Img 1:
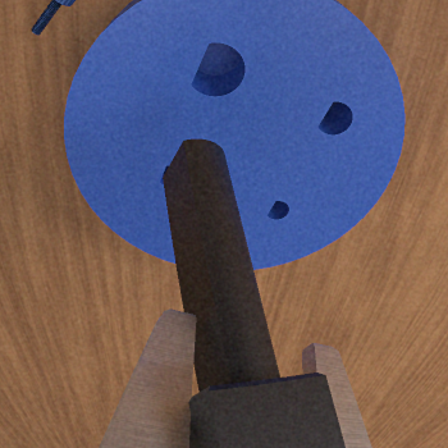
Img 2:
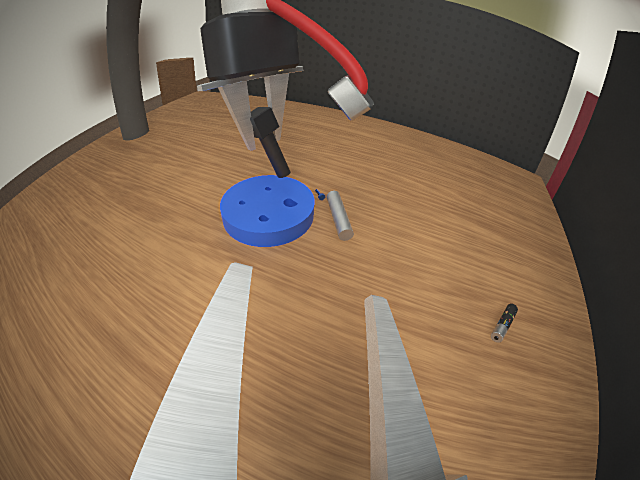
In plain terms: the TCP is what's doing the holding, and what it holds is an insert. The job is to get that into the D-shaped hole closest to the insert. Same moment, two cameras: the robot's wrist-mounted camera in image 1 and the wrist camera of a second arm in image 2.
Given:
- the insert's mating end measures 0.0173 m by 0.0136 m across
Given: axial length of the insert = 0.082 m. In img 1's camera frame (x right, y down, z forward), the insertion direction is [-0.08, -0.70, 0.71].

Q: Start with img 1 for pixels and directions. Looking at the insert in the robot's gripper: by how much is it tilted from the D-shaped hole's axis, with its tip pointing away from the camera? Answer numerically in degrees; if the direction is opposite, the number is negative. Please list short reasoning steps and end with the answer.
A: If it were straight, the insert would be seen about 33° from end-on
It's seen about 51° from end-on
Its tail end leans 51 - 33 = 18° further from the camera, so its tip points nearer to the camera
Final answer: -18
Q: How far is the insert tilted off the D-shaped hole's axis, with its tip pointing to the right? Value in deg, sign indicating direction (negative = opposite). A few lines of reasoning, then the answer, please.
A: Tip at (190, 162)
50 mm back along its center line: (231, 361)
If it were straight, that would be at (182, 329)
The difference has a component of 50.5 px to the right
At about 5.55 px/mm, that's 50.5 / 5.55 = 9.1 mm
Its tail end leans asin(9.1 / 50) = 10° that way, so its tip points to the left
Final answer: -10
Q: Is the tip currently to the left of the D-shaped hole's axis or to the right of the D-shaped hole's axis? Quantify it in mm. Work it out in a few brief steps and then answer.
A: Tip at (190, 162), D-shaped hole at (215, 70)
Gap along the axis ≈ 34.9 mm
Pushed straight in, it lands at (195, 103)
Its miss has a component of 18.5 px to the left
Scale that way ≈ 3.27 px/mm
Offset = 18.5 / 3.27 = 5.7 mm
Final answer: left, 5.7 mm
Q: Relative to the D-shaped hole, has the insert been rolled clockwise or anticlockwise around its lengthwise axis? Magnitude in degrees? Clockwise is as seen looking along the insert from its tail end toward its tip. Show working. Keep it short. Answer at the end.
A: Across its tip, its midline runs from (165, 158) to (215, 166)
Matched to the D-shaped hole, that would run from (165, 159) to (215, 165)
So it's rolled about 2° clockwise
Final answer: clockwise, 2 deg
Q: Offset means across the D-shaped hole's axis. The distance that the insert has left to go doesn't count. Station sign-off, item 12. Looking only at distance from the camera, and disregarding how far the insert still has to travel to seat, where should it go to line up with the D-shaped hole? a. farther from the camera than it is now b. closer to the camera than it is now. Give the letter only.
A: b
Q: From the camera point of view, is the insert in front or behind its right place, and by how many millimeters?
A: Behind, 11.4 mm
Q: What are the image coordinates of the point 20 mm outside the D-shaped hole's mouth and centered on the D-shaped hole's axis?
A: (215, 96)
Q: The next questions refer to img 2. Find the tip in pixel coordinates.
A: (284, 173)
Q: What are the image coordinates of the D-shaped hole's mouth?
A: (290, 202)
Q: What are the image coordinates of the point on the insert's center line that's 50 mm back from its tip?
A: (267, 137)
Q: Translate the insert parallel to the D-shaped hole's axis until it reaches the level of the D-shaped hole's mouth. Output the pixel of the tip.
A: (284, 197)
